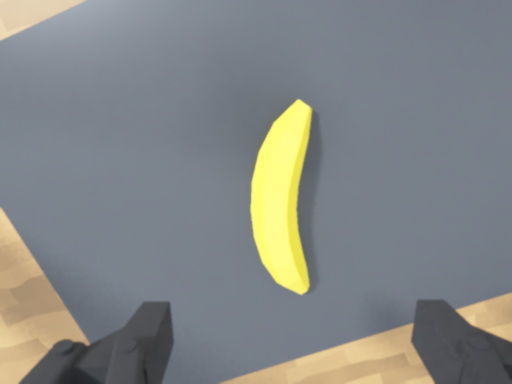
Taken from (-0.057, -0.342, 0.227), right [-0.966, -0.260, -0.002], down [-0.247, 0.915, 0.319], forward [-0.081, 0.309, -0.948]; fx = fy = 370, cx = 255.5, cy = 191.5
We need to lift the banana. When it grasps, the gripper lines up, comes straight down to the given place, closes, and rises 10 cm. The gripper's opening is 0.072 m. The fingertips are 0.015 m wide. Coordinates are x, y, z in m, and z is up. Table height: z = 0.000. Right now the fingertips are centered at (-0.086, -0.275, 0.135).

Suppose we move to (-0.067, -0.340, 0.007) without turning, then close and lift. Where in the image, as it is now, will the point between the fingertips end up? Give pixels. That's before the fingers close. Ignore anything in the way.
(271, 76)

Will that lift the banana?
No
